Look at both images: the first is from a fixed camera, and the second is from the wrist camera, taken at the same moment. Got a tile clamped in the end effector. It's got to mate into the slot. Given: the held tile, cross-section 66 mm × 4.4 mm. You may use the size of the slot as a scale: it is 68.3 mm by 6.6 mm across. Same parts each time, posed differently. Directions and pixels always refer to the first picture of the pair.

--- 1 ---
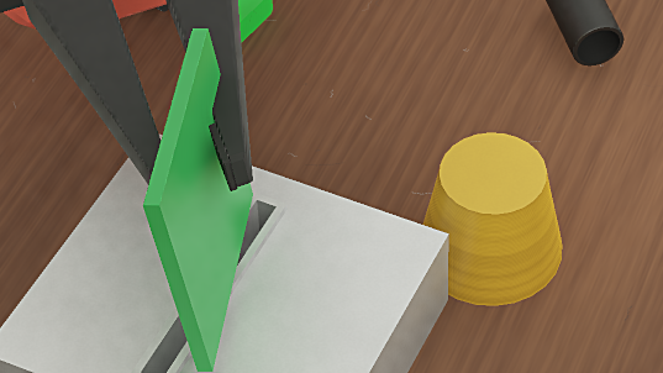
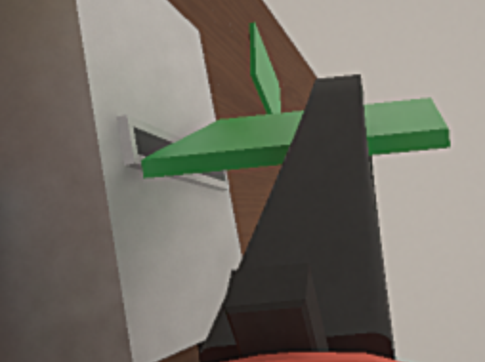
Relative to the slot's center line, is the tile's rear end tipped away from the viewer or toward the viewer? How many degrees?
4 degrees away
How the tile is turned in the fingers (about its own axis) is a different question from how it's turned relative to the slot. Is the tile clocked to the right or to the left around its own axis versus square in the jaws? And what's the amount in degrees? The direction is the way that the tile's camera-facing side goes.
25 degrees left
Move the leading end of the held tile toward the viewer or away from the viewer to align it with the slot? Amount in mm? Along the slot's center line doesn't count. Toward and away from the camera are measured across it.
0 mm

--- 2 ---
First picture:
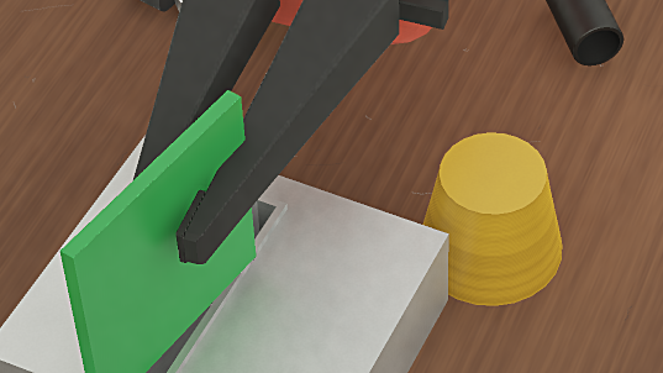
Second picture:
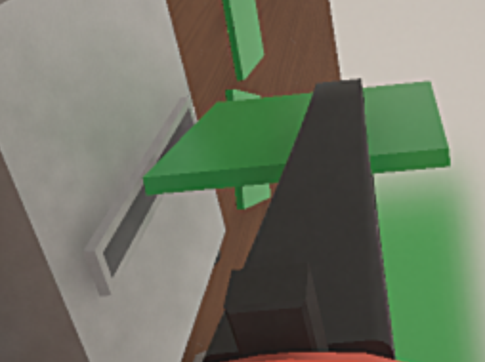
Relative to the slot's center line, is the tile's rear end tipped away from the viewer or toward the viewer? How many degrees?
0 degrees
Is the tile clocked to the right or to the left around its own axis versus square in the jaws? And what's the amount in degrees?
16 degrees left
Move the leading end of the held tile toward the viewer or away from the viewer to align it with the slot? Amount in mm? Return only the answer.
15 mm away

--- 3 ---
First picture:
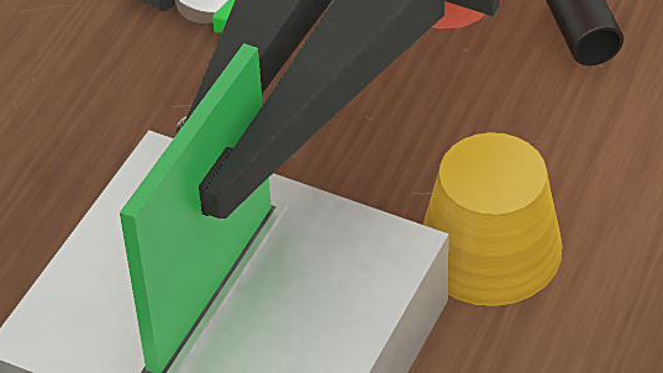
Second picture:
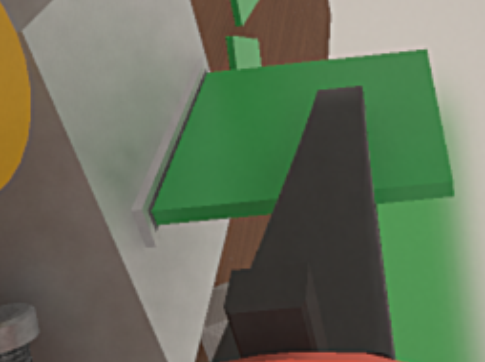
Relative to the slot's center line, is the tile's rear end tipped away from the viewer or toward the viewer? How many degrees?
0 degrees
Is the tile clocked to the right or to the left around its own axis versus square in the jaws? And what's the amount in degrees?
0 degrees
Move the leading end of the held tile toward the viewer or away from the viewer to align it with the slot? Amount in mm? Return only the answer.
0 mm
